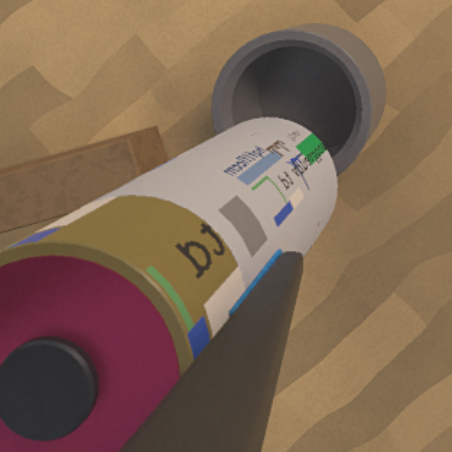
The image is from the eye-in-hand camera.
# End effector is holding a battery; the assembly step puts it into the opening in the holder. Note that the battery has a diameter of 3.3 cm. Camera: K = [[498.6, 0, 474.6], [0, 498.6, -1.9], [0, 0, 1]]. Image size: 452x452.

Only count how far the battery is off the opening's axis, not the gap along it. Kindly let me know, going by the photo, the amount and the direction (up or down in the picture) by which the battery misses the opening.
Down, 14.6 mm

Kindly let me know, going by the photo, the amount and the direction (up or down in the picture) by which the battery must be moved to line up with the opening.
Up, 14.6 mm

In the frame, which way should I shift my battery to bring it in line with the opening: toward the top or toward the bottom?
top

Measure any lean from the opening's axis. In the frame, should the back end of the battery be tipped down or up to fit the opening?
down

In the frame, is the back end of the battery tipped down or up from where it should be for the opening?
up

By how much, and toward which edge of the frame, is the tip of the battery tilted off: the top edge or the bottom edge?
2° toward the bottom edge
